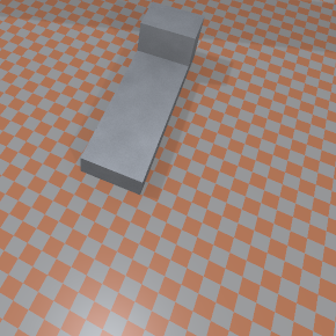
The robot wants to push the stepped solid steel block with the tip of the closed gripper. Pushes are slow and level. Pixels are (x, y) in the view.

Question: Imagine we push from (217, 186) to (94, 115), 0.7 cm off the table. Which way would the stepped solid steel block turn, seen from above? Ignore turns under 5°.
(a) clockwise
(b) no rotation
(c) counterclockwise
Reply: a
